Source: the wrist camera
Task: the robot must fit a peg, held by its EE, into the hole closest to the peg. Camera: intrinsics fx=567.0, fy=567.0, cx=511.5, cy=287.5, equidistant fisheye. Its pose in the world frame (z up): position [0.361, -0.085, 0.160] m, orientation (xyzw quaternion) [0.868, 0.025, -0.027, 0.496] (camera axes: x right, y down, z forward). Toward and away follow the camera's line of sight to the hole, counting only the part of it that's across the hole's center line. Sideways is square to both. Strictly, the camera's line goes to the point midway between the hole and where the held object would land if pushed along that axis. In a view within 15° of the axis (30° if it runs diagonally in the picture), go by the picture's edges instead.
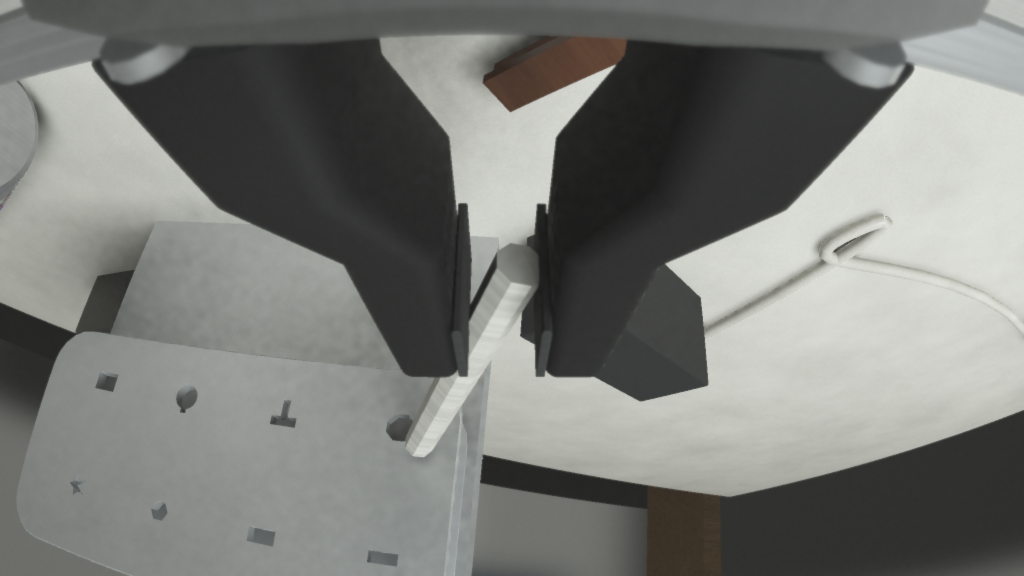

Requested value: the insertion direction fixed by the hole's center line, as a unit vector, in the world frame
[0.00, -1.00, 0.00]

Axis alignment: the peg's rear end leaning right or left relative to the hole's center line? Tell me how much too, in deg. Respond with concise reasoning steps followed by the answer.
Tip at [418, 443]
50 mm back along its center line: [474, 346]
If it were straight, that would be at [376, 361]
The difference has a component of 94.1 px right
At about 6.23 px/mm, that's 94.1 / 6.23 = 15.1 mm
Its rear end leans asin(15.1 / 50) = 18° that way, so its tip points left
Answer: Right, 18 deg

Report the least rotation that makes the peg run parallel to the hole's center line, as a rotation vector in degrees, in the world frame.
[6, 0, 17]

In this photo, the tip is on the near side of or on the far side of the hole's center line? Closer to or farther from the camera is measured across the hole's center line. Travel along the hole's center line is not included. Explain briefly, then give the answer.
Tip at [418, 443], hole at [400, 427]
Gap along the axis ≈ 2.9 mm
Pushed straight in, it lands at [420, 446]
Its miss has a component of 26.6 px to the near side
Scale that way ≈ 3.89 px/mm
Offset = 26.6 / 3.89 = 6.8 mm
Answer: Near side

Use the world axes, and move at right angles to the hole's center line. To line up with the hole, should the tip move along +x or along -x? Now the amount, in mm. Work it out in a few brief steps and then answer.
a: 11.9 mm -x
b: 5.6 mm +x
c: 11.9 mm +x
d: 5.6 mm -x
Move right ≈ -2.0 mm, along [0.81, 0.00, -0.59]
Move to the far side ≈ 6.8 mm, along [-0.59, 0.00, -0.81]
x: -2.0 × 0.81 + 6.8 × -0.59 = -5.6 mm
Answer: d

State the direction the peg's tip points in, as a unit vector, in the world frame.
[-0.30, -0.95, 0.11]

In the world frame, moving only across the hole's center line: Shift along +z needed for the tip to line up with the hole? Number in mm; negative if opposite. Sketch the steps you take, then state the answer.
Move right ≈ -2.0 mm, along [0.81, 0.00, -0.59]
Move to the far side ≈ 6.8 mm, along [-0.59, 0.00, -0.81]
z: -2.0 × -0.59 + 6.8 × -0.81 = -4.3 mm
Answer: -4.3

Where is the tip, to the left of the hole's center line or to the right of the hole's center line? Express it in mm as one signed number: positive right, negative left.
2.0

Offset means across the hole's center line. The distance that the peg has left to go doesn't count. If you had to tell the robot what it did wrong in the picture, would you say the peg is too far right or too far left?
I'd say it's too far right.

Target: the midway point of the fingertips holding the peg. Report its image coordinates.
[501, 315]

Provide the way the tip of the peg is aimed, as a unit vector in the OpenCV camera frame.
[-0.32, 0.55, 0.77]

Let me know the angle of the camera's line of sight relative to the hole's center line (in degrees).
19 deg
